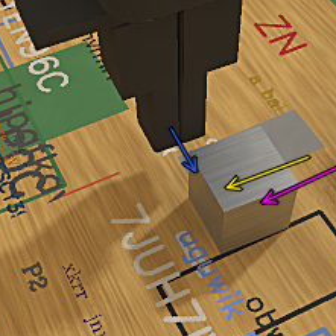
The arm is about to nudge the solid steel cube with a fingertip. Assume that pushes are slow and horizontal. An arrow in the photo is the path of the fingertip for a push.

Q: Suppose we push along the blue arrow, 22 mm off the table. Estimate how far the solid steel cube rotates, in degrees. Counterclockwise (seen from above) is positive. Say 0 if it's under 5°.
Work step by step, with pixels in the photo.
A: The push goes from (171, 128) to (195, 171).
In the photo, it goes mostly down.
The center of mass is at (240, 190). Projected to the push's height, it's at (241, 180).
The push's line passes left of the center of mass.
Pushing down, left of the center of mass, turns it counterclockwise.
Answer: 14
